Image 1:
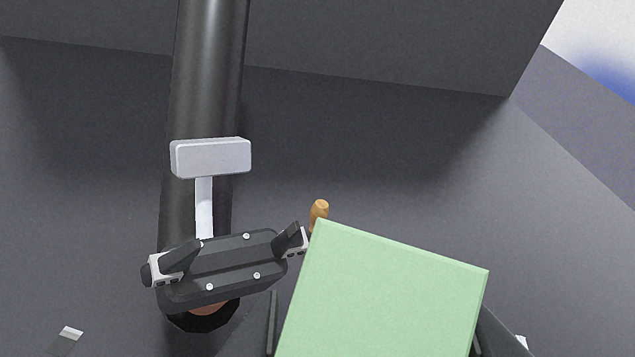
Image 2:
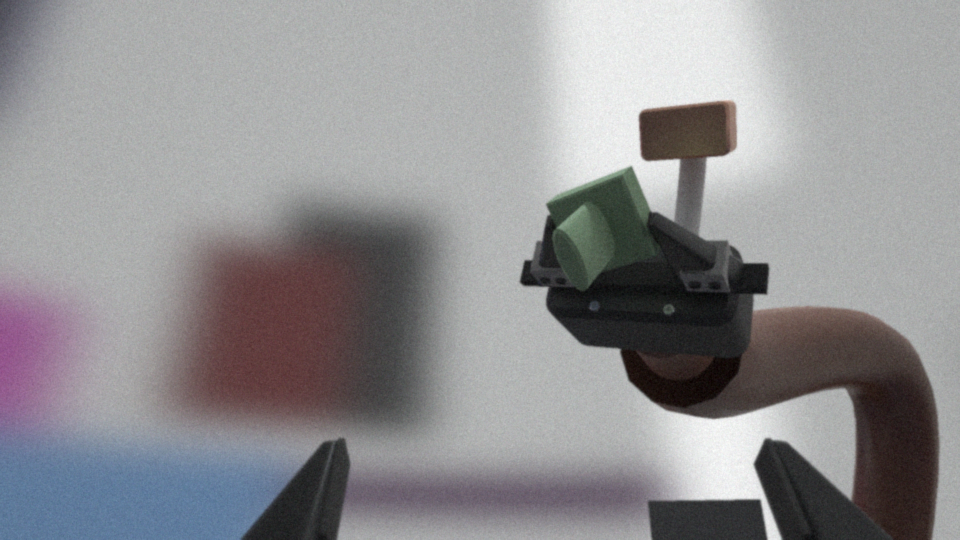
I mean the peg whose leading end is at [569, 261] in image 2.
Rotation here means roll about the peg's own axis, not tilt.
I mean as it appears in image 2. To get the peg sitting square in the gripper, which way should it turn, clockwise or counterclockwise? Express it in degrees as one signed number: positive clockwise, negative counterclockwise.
17

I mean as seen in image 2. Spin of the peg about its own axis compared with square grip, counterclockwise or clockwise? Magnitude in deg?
counterclockwise, 17°

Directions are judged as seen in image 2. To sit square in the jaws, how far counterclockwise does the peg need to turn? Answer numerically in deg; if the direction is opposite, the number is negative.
-17

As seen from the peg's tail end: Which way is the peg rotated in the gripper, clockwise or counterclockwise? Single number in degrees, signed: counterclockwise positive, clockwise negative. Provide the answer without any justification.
-17

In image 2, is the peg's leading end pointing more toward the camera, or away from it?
toward
